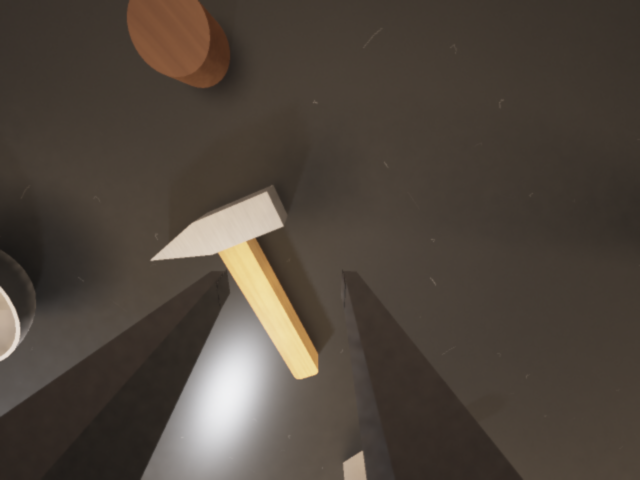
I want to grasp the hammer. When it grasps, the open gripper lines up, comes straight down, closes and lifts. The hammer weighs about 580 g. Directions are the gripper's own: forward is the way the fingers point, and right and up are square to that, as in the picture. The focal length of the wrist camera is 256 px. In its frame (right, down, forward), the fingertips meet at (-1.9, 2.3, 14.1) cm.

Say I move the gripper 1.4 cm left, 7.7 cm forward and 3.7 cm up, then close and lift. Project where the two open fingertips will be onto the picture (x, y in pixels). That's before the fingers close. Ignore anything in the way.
(237, 187) and (317, 188)

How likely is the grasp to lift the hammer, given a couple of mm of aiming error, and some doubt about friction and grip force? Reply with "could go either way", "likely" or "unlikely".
unlikely

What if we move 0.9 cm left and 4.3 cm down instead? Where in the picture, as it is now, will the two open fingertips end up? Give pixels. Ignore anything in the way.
(222, 342) and (323, 342)

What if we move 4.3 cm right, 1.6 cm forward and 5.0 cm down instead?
(309, 332) and (399, 332)

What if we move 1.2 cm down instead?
(231, 300) and (340, 300)

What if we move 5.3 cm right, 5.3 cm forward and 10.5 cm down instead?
(322, 352) and (391, 352)
